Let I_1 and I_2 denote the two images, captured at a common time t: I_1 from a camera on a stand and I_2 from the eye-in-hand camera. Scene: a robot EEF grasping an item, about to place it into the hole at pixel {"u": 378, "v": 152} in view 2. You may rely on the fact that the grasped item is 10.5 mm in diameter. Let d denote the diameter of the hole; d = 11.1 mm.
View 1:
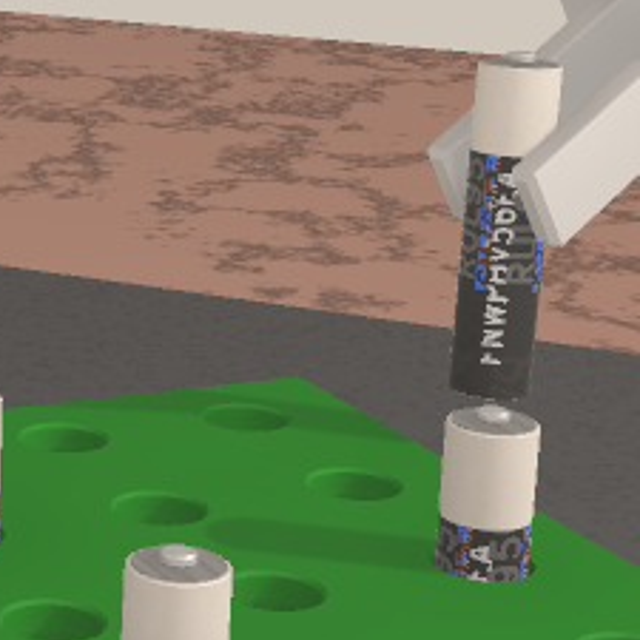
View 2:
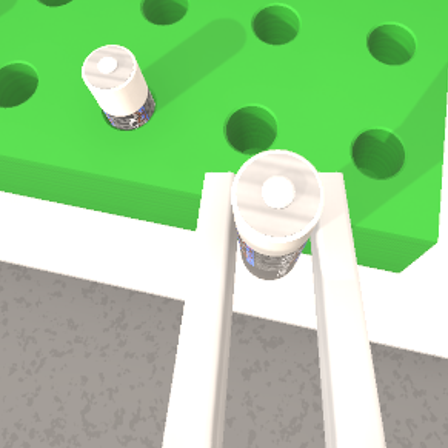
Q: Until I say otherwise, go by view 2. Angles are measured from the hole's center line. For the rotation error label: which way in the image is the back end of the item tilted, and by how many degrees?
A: Right, 3°
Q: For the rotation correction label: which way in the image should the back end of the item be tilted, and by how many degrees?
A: Left, 3°
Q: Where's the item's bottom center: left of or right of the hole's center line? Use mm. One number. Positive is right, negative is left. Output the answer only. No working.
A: -14.7
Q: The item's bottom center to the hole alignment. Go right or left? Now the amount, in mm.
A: 14.7 mm right
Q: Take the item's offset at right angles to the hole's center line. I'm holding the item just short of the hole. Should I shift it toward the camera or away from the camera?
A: I should shift it away from the camera.
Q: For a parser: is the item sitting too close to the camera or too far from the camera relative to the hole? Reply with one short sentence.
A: It is too close to the camera.
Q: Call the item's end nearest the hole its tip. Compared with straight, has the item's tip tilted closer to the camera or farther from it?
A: Farther from the camera.
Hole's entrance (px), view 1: (245, 417)
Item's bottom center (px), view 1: (488, 390)
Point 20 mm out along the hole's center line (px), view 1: (253, 276)
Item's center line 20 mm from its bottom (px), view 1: (502, 243)
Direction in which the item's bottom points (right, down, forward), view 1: [-0.03, 0.98, 0.21]
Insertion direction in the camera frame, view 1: [0.00, 0.97, 0.26]
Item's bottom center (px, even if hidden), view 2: (269, 250)
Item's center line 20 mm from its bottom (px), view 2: (272, 231)
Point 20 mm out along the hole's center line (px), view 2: (397, 113)
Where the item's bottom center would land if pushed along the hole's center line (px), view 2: (269, 257)
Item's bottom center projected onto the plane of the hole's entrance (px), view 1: (484, 439)
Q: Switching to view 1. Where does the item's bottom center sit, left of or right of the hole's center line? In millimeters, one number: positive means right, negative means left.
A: +31.4
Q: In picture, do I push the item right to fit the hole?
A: No
